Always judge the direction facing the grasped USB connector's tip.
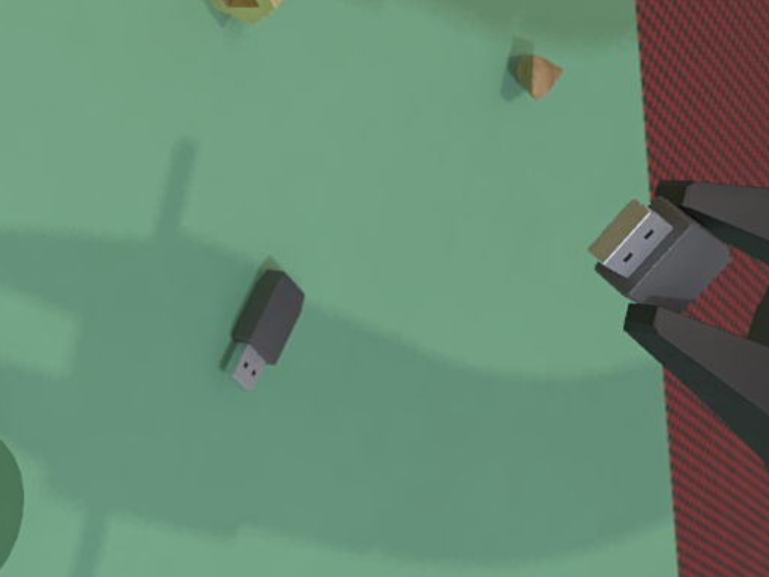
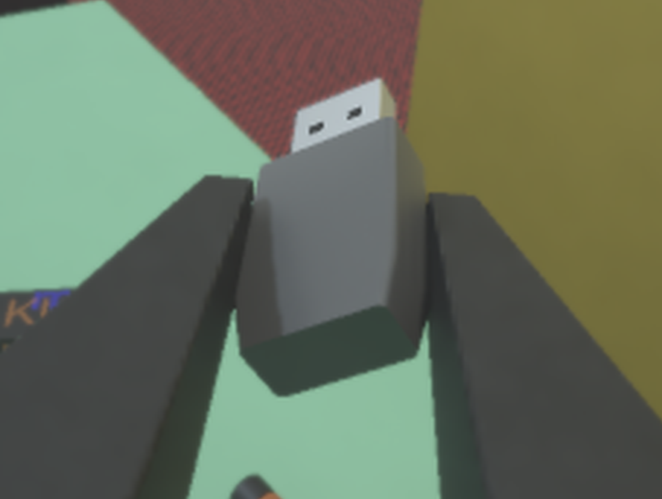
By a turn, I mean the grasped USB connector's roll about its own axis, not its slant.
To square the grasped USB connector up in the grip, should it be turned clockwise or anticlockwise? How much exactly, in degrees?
anticlockwise, 31°
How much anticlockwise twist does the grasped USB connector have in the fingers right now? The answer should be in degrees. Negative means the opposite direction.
-31
